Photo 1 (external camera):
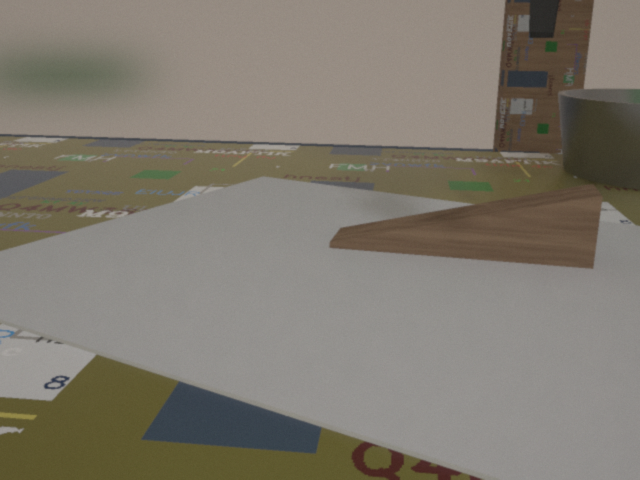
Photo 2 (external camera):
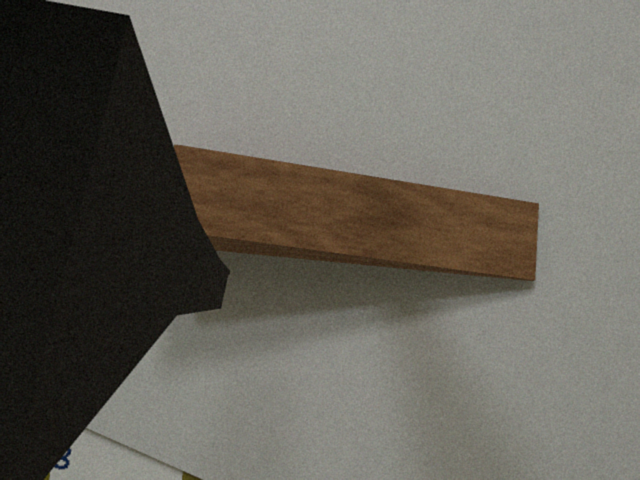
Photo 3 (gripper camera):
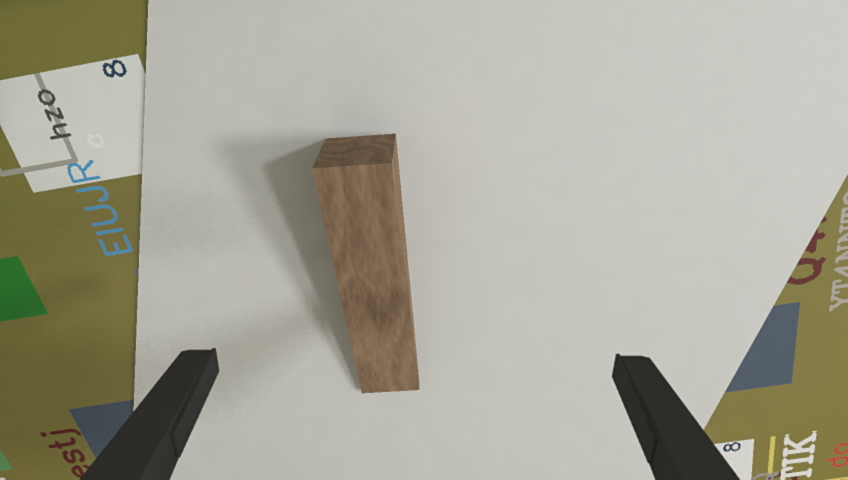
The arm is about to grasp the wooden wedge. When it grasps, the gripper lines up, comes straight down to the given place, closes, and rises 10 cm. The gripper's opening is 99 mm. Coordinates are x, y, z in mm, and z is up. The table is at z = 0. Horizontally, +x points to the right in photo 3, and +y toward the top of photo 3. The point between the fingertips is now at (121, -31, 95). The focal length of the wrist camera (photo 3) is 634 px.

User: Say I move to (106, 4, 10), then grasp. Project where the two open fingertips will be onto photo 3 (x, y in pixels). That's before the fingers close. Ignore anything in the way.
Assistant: (233, 125) and (519, 130)

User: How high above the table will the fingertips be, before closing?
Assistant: 10 mm

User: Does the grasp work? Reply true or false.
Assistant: false
